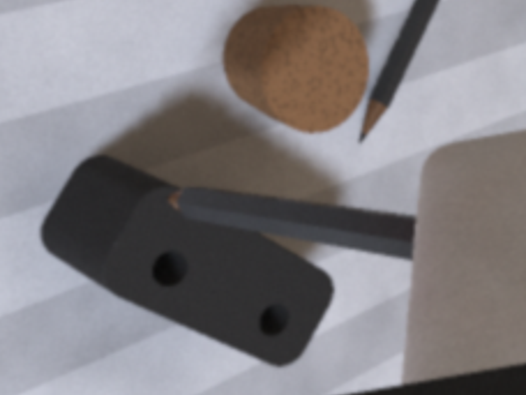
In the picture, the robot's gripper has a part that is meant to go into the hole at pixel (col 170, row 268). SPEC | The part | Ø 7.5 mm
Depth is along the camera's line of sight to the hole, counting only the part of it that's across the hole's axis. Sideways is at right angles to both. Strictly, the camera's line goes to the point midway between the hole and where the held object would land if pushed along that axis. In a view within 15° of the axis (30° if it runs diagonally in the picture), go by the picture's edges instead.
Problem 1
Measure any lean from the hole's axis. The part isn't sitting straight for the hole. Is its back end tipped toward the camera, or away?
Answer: Toward
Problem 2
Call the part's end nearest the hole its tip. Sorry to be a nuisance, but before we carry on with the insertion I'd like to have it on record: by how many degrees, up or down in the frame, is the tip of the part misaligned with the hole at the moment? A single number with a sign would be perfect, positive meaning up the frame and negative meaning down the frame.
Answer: -6°
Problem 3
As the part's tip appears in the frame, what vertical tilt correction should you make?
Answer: Tip tilted up
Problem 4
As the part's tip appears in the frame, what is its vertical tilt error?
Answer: Tip tilted down
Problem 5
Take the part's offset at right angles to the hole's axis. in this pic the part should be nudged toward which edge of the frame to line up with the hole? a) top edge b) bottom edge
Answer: b
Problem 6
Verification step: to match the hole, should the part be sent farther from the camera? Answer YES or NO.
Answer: YES
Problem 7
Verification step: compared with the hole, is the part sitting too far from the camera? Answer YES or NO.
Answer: NO
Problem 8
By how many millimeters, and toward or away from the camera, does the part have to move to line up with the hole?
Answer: 15.3 mm away from the camera.
